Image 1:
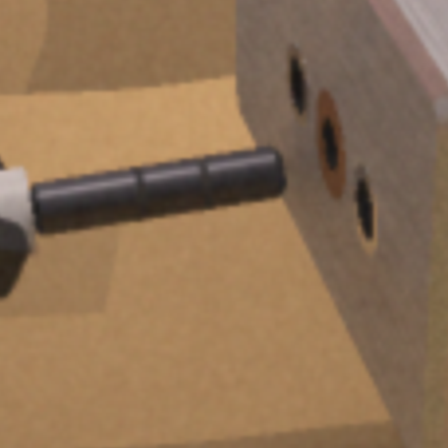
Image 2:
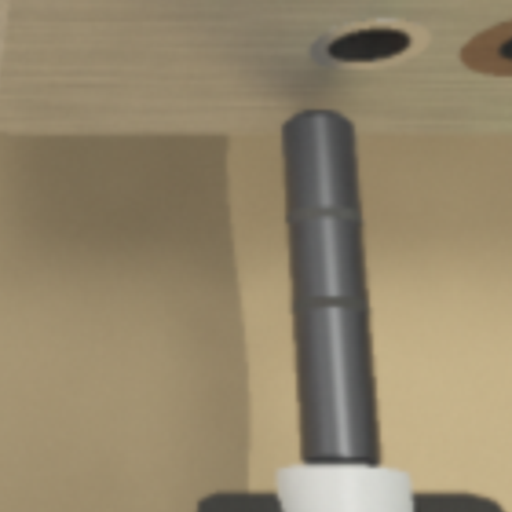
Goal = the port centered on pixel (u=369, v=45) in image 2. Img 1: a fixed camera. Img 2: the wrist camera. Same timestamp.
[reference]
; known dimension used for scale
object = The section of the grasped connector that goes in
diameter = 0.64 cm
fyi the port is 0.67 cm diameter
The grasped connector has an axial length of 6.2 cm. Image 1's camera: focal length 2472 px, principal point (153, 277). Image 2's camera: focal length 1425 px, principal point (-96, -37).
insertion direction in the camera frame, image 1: [0.98, -0.13, 0.16]
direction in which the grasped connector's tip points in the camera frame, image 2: [0.05, -0.90, 0.42]
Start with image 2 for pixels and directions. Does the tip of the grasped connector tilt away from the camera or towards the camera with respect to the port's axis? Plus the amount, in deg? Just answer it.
3° towards
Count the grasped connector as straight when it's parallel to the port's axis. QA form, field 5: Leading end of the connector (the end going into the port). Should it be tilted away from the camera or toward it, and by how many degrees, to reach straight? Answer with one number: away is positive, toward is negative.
3°
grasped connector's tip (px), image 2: (316, 117)
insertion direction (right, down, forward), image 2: [0.00, -0.87, 0.49]
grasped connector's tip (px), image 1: (282, 170)
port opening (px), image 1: (298, 85)
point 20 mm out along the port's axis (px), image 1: (127, 106)
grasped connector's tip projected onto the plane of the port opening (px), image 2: (314, 103)
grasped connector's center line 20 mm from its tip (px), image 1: (114, 197)
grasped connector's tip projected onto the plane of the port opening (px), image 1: (293, 169)
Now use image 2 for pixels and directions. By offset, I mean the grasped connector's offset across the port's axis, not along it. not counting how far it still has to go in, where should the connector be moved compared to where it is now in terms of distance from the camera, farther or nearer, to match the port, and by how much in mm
nearer, 10.8 mm
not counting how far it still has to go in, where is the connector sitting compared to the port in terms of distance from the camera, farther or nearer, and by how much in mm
farther, 10.8 mm
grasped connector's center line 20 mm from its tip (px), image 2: (333, 346)
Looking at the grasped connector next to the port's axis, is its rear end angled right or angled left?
left
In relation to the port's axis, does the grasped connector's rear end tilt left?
yes
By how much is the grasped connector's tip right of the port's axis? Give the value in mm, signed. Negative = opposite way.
-5.2
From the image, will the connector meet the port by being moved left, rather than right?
No
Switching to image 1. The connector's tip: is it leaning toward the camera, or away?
toward
